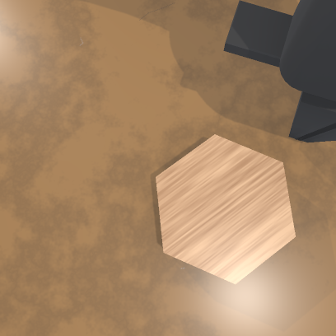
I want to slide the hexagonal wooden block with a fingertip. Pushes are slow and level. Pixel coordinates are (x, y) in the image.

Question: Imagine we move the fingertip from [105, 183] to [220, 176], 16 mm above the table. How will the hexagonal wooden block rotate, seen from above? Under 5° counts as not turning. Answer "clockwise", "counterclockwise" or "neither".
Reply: clockwise

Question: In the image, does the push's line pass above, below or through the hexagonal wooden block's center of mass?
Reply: Above it

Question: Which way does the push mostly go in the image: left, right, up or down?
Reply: right
